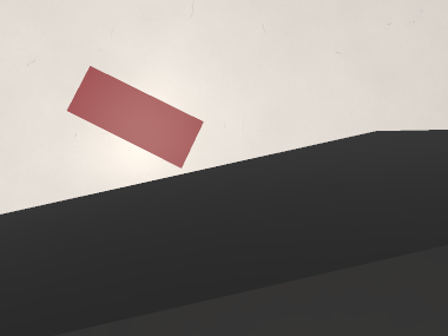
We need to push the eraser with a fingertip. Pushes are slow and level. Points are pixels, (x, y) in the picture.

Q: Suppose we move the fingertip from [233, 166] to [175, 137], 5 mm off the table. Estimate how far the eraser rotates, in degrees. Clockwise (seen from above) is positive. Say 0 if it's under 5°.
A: 0
